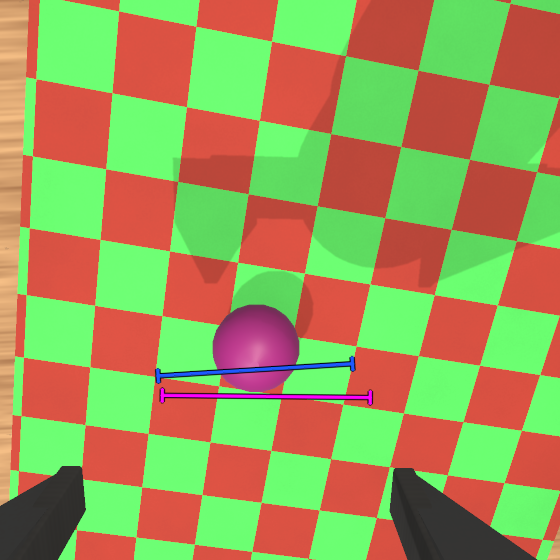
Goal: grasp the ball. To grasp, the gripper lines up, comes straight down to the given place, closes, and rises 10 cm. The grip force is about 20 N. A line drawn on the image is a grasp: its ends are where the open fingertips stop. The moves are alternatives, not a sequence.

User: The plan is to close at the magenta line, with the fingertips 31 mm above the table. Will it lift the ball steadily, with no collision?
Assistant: No.

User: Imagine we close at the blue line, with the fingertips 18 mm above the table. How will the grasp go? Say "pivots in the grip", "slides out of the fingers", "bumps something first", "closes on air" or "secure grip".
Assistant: secure grip
